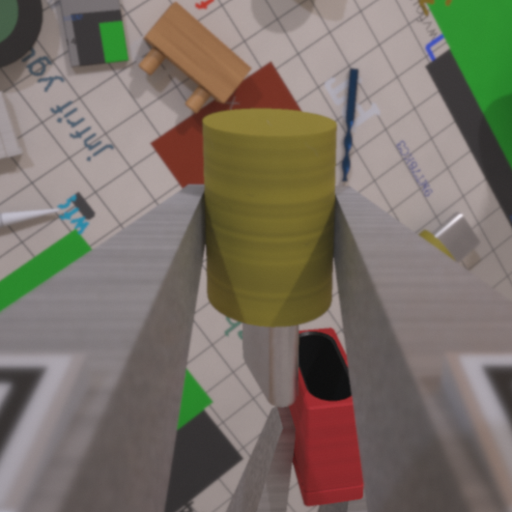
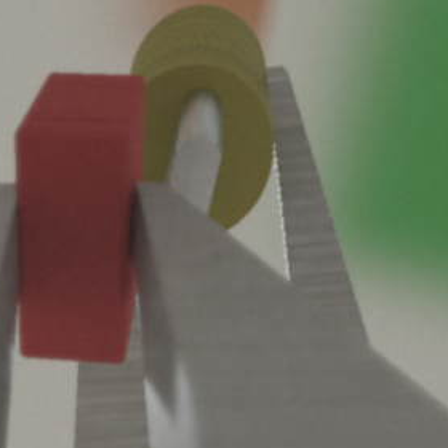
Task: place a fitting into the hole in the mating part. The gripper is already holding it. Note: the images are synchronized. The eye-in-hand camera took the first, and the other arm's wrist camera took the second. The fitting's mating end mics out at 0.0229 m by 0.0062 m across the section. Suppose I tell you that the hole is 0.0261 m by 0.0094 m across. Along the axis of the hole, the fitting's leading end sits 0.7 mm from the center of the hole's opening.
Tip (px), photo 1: (268, 378)
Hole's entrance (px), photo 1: (321, 363)
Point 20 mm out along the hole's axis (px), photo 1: (324, 281)
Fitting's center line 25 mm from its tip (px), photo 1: (269, 267)
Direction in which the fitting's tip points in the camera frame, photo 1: [-0.01, 0.97, 0.25]
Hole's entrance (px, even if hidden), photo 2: (95, 177)
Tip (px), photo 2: (186, 209)
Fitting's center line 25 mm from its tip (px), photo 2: (191, 143)
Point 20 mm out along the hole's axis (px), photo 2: (110, 132)
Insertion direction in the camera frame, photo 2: [-0.13, 0.36, -0.92]
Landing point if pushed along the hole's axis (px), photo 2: (186, 211)
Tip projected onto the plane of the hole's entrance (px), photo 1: (268, 380)
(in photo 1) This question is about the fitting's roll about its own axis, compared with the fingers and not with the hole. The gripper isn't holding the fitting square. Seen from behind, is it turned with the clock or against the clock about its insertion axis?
It's turned against the clock.
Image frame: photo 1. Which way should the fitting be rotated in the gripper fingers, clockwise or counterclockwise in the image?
Clockwise
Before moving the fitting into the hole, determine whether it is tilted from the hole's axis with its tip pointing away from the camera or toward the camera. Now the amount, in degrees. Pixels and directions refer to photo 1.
3° toward
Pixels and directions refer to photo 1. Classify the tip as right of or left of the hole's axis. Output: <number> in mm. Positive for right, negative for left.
-11.3
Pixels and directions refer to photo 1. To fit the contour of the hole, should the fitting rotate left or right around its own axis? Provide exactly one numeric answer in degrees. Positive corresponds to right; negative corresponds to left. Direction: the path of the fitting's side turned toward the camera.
-10
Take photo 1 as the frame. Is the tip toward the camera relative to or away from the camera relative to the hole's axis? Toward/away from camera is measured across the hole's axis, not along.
Toward
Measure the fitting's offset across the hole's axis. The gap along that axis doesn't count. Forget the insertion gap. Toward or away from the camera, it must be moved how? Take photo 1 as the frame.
Away from the camera
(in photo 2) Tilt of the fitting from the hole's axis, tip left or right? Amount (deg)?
1° right
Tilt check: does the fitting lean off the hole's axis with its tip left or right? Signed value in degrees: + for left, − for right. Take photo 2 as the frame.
-1
